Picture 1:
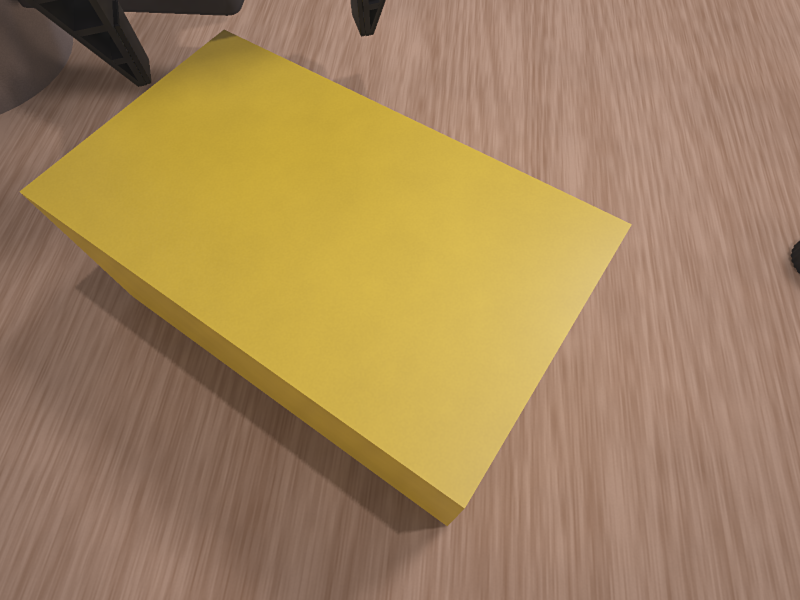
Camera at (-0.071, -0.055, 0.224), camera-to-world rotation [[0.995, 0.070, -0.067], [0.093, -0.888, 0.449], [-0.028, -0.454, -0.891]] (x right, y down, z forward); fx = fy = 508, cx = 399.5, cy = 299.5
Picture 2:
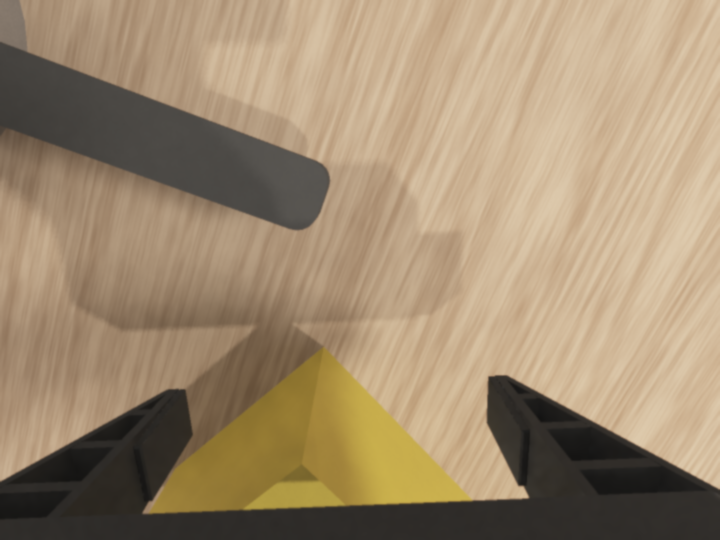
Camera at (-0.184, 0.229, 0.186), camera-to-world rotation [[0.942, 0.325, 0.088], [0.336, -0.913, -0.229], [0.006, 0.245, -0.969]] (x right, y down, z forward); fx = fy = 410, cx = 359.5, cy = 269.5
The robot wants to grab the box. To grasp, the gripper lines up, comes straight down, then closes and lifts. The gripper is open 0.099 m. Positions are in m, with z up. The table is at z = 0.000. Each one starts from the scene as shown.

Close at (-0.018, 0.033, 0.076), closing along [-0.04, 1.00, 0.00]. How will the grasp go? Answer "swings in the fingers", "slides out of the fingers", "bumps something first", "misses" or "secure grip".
slides out of the fingers

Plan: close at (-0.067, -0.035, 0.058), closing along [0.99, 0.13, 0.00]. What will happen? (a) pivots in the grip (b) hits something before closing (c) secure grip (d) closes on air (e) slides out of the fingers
e
